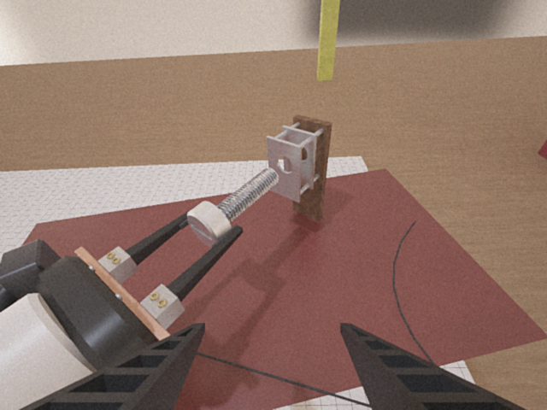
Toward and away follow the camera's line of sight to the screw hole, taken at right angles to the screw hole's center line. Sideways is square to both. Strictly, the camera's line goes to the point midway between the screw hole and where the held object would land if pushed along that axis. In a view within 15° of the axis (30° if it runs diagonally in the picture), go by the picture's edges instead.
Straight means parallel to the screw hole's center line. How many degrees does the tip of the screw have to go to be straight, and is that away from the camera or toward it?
3°, away from the camera
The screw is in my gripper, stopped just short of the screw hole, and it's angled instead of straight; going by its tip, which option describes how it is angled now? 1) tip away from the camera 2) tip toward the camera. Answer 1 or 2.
2
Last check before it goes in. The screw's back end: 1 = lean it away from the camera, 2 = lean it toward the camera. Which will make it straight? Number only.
2
